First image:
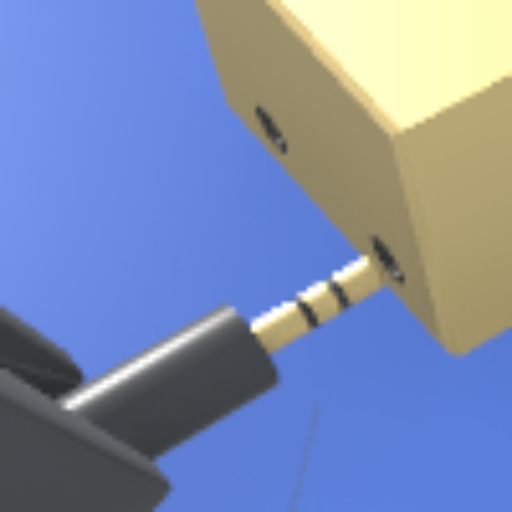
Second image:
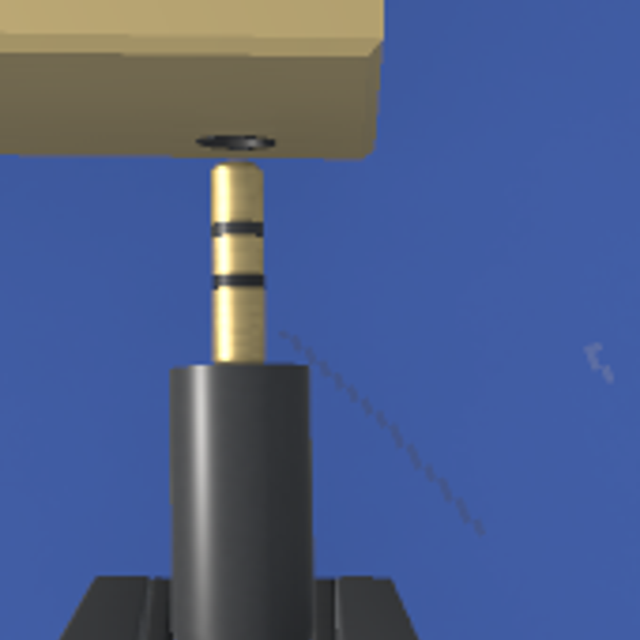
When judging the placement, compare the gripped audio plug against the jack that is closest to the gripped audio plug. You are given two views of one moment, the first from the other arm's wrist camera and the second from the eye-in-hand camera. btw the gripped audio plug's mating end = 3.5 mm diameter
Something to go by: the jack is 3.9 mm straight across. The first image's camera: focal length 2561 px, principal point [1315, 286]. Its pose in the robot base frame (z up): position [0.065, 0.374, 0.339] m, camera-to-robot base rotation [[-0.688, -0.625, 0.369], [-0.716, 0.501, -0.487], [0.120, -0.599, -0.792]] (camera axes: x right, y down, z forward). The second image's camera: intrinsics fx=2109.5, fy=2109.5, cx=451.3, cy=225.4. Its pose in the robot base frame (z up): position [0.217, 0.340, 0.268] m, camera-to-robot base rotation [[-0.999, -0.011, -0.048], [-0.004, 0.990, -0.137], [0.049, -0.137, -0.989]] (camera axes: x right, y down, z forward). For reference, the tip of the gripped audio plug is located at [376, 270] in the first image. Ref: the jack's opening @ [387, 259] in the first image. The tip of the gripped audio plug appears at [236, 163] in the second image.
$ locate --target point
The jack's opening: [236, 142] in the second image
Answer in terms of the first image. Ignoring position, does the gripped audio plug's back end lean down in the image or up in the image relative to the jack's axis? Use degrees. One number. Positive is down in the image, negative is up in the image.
+1.4
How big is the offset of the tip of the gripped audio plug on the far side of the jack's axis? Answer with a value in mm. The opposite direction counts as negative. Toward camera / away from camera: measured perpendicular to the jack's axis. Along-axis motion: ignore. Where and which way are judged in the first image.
+0.5
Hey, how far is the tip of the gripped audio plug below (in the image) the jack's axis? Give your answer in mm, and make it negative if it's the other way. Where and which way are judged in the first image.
+0.4
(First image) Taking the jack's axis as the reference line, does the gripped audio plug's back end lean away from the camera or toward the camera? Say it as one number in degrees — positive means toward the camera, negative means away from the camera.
+1.2
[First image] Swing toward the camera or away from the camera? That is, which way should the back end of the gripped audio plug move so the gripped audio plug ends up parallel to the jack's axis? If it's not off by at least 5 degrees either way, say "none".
none
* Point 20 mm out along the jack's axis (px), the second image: [230, 437]
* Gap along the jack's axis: 1.4 mm
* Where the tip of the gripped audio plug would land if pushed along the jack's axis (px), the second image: [237, 143]
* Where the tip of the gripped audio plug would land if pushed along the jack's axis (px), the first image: [388, 263]
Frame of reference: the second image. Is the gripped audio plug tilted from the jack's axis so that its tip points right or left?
Left
